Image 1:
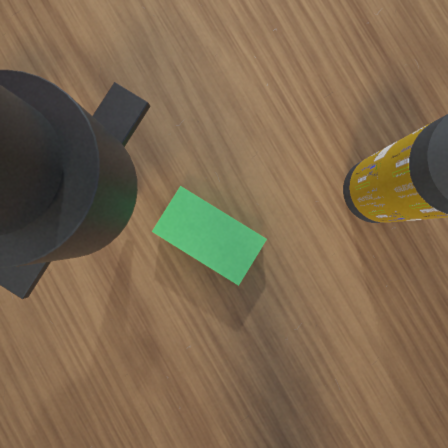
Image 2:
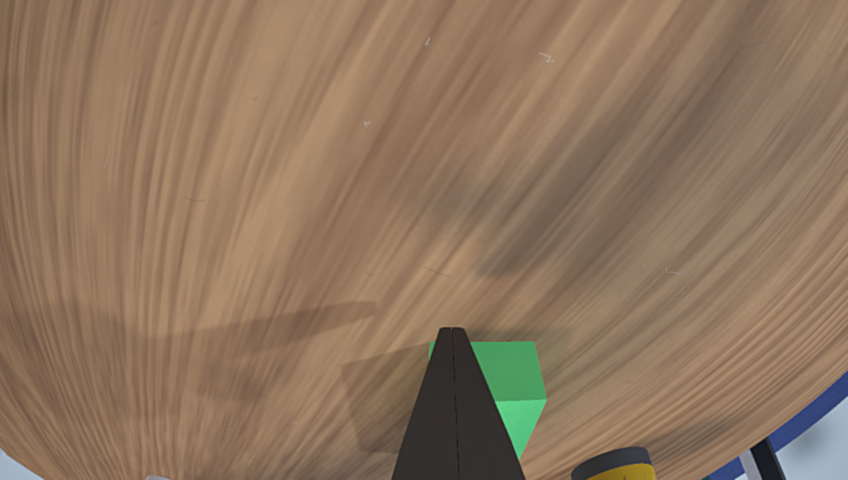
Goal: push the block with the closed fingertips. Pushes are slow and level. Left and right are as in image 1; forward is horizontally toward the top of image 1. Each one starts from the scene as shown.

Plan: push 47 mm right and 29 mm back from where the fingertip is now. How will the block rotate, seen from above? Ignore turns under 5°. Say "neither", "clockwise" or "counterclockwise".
counterclockwise

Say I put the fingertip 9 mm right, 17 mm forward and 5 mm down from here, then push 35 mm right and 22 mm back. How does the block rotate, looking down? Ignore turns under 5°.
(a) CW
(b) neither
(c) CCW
b

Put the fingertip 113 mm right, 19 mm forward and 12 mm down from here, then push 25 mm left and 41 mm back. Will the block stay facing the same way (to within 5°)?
No

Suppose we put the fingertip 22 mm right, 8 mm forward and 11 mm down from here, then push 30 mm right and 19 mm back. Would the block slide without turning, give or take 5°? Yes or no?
Yes

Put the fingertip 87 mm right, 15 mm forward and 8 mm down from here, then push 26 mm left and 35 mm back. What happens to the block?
It slides, and turns counterclockwise by about 30° (seen from above).

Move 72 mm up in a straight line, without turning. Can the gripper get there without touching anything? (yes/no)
yes

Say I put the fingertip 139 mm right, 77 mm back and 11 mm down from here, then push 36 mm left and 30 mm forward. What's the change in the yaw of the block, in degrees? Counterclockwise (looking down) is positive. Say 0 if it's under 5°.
0

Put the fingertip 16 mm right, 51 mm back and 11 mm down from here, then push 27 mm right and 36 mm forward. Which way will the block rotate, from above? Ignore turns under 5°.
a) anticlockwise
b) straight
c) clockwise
c

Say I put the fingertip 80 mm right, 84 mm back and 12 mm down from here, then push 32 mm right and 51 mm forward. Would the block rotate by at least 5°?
Yes

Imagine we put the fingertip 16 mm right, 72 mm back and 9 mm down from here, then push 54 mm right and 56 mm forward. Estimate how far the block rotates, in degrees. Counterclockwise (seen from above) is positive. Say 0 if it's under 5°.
-28
